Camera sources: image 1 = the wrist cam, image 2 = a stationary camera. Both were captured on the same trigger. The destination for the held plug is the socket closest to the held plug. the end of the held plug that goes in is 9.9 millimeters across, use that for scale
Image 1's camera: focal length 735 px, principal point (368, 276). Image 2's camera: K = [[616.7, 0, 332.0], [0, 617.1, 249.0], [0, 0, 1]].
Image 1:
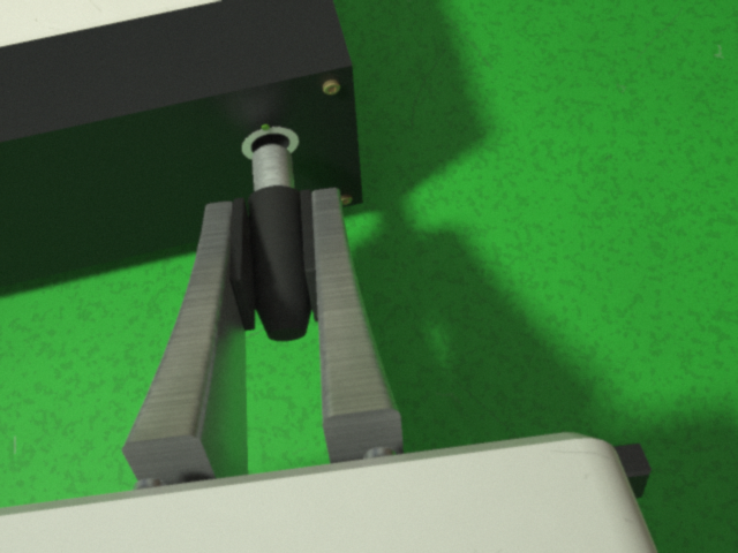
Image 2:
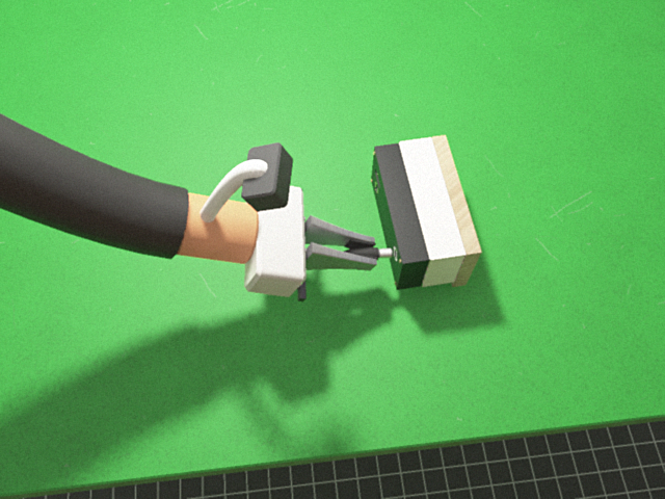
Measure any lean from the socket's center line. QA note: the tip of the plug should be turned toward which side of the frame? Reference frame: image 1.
Left

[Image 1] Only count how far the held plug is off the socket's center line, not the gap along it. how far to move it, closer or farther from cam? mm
farther, 2.4 mm

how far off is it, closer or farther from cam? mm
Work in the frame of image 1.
closer, 2.4 mm
